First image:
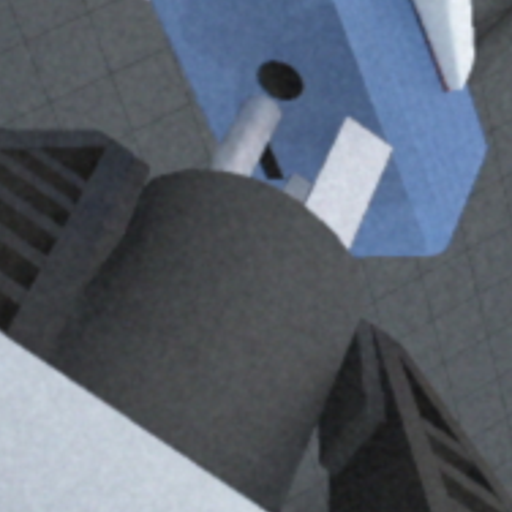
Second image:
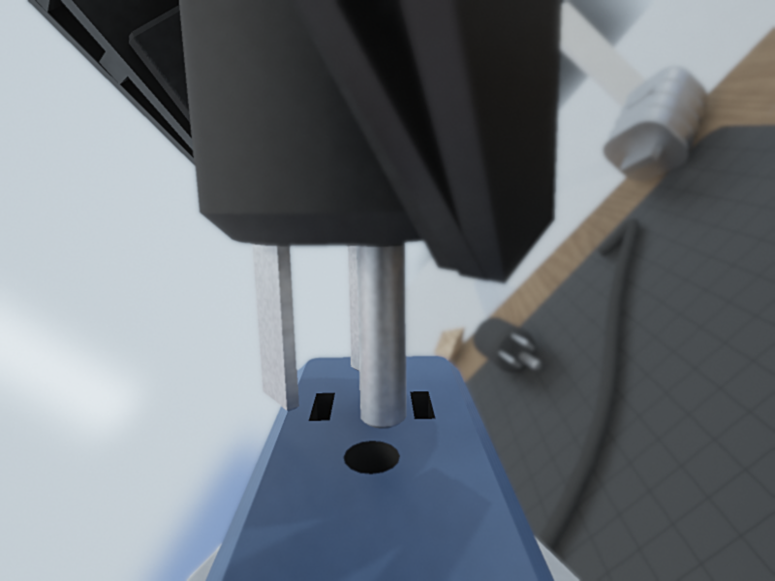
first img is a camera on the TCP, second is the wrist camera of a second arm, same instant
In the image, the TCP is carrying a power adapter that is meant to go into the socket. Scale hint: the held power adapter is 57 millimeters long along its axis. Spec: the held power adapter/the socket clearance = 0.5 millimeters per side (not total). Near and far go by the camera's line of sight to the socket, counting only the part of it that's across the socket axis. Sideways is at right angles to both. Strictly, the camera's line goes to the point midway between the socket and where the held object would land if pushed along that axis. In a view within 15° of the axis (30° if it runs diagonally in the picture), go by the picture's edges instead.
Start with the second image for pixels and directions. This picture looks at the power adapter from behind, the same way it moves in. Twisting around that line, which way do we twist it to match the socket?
Clockwise.
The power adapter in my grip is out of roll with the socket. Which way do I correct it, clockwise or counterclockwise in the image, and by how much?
Clockwise, by 38°.
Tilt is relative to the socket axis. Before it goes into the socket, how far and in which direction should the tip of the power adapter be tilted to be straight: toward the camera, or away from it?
2° away from the camera
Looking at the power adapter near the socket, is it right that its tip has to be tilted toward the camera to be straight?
No
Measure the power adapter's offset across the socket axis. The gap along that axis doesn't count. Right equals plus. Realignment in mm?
2 mm
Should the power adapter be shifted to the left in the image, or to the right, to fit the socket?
It should be shifted to the right.
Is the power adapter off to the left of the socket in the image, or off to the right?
It's off to the left.
